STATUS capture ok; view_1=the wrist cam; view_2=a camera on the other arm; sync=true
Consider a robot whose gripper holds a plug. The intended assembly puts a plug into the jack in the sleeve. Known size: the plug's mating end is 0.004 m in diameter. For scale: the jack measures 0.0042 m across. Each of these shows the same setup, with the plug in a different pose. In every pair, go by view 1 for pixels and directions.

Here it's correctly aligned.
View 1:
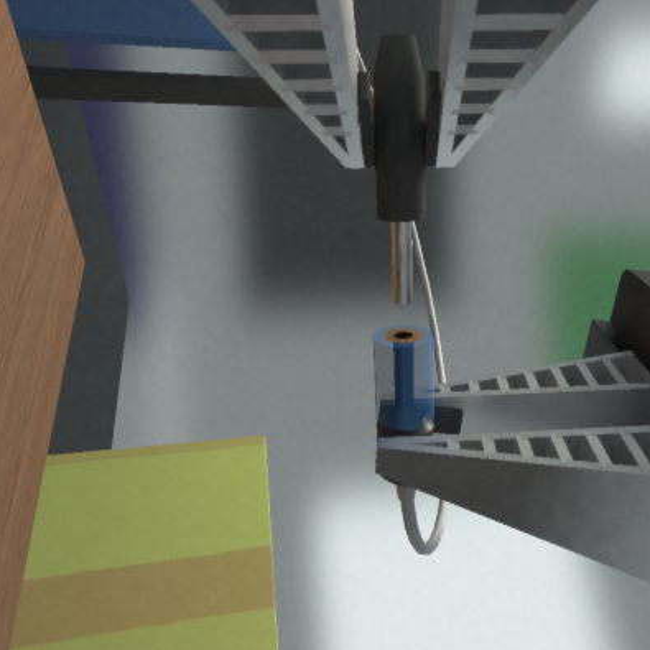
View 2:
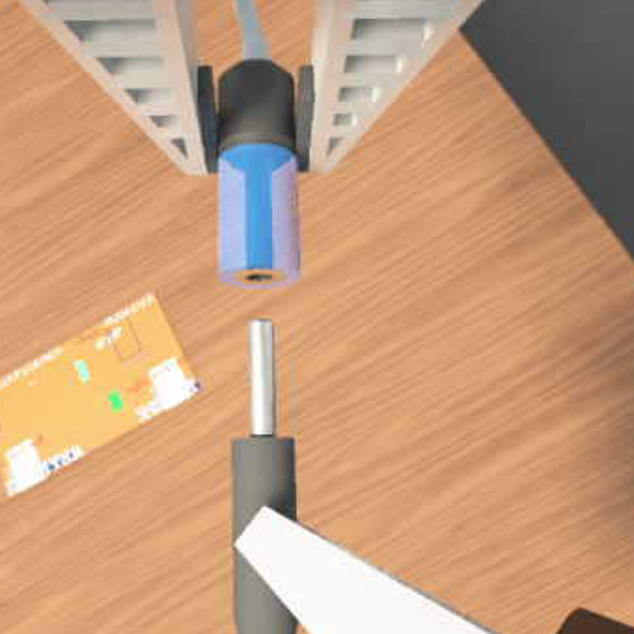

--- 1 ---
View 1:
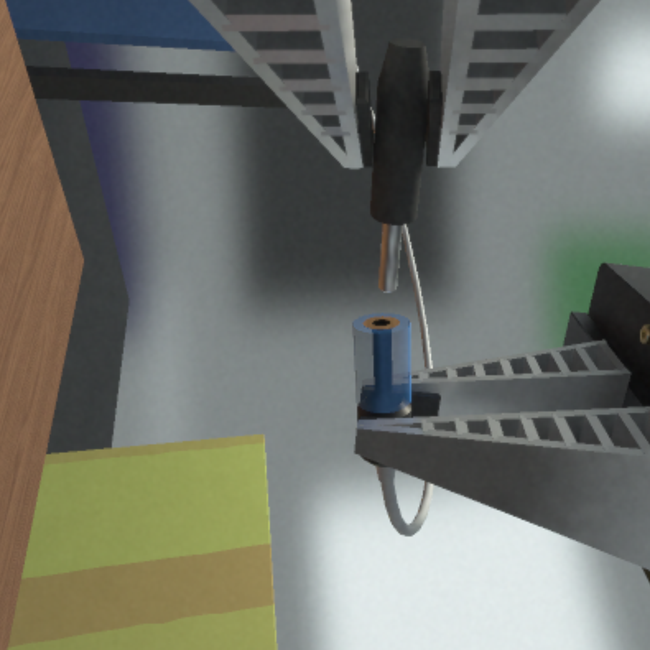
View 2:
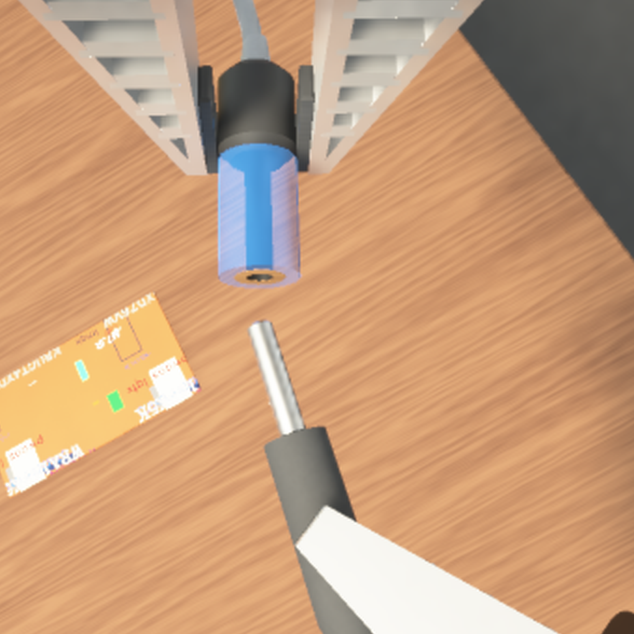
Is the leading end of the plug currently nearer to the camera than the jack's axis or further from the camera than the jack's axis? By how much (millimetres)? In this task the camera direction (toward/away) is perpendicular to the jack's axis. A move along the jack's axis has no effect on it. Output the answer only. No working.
0 mm

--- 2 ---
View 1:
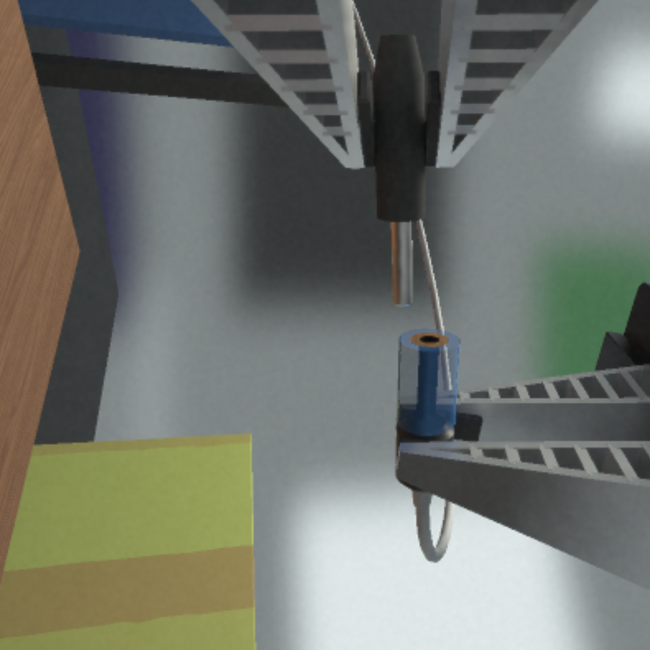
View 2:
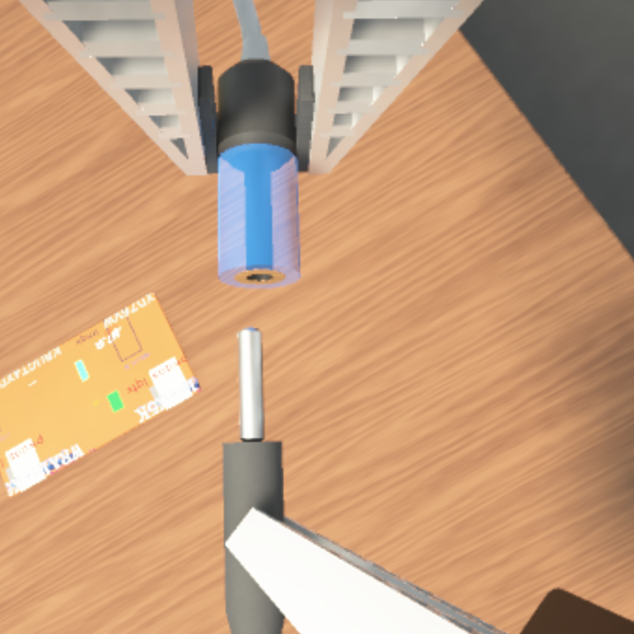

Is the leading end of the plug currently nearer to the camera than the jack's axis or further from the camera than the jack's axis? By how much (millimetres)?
Further, 2 mm

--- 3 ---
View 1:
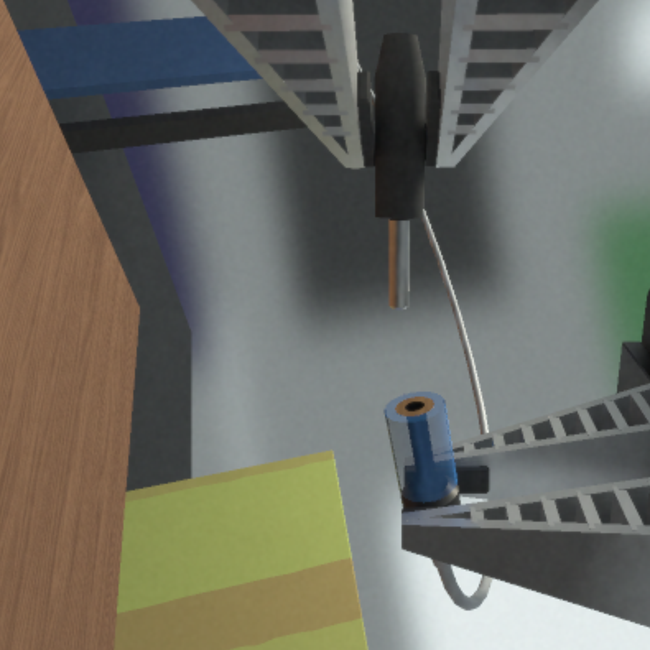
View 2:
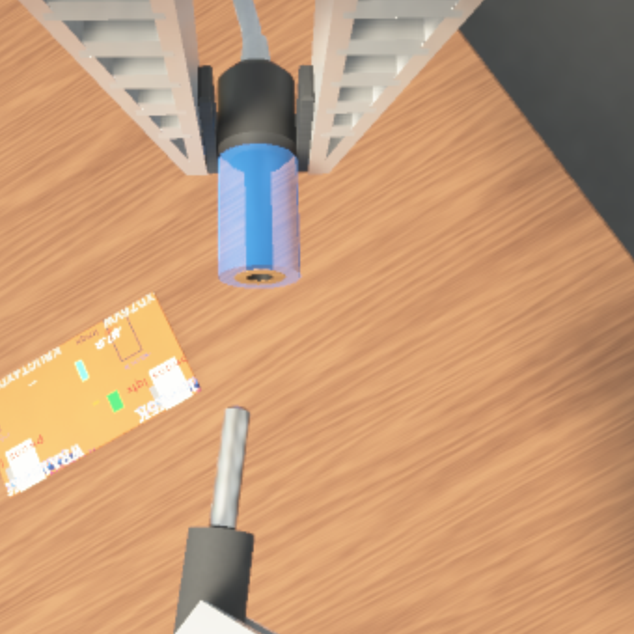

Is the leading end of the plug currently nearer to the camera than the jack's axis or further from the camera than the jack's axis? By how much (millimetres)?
Further, 4 mm

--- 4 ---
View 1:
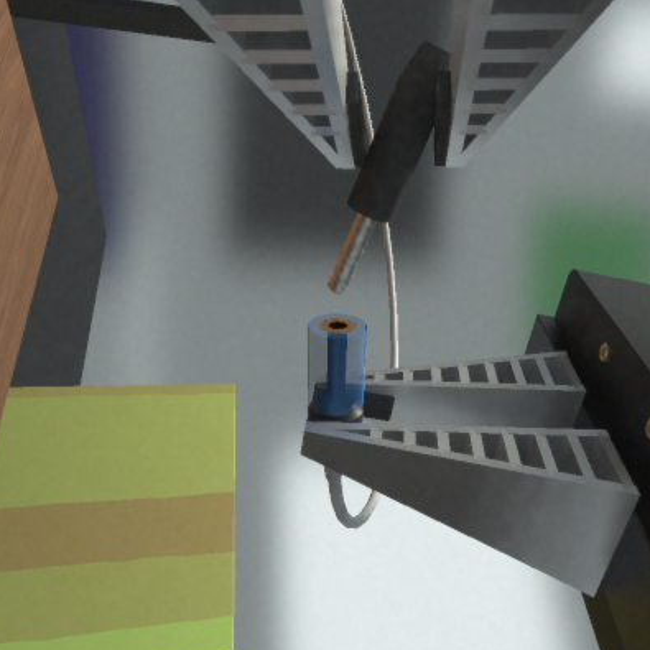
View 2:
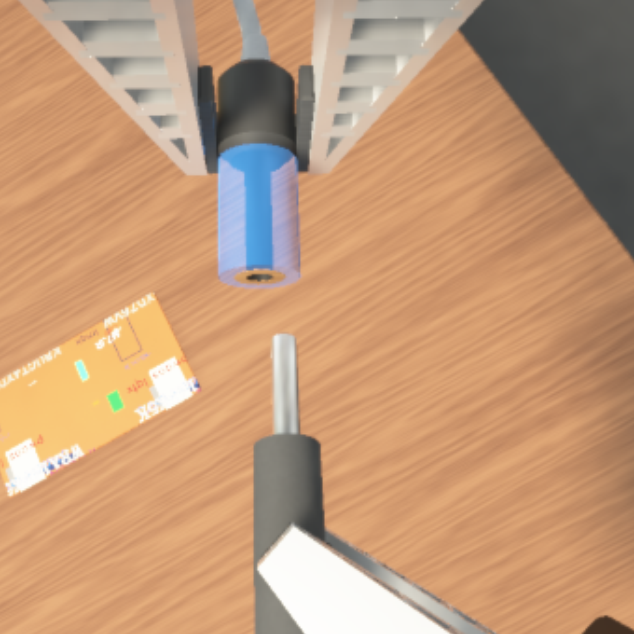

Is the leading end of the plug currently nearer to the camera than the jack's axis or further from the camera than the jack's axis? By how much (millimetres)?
Nearer, 3 mm

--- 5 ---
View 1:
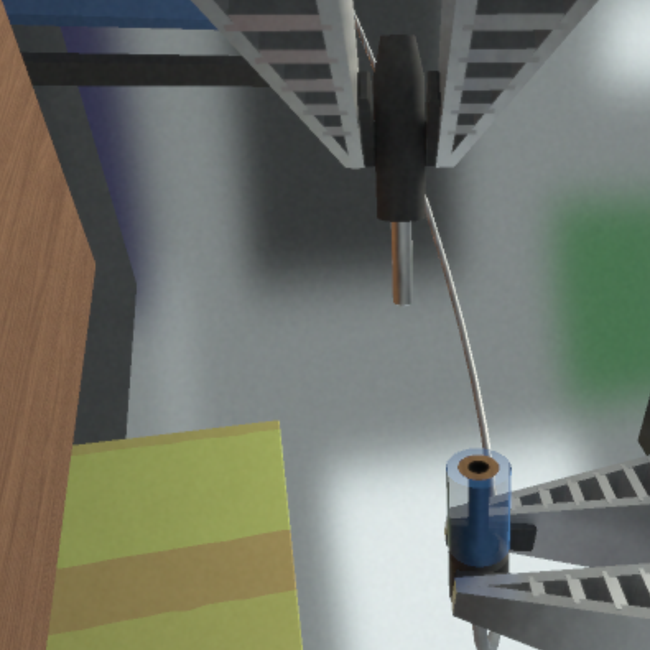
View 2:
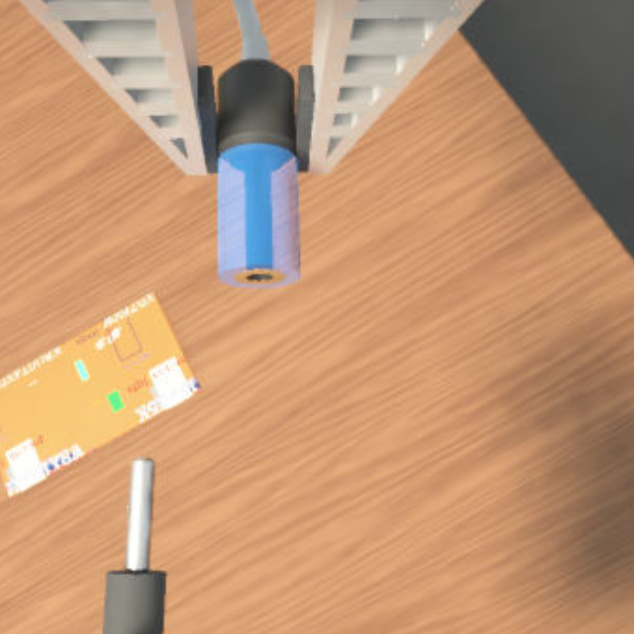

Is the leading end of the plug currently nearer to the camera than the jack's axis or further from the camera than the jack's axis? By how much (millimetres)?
Further, 19 mm
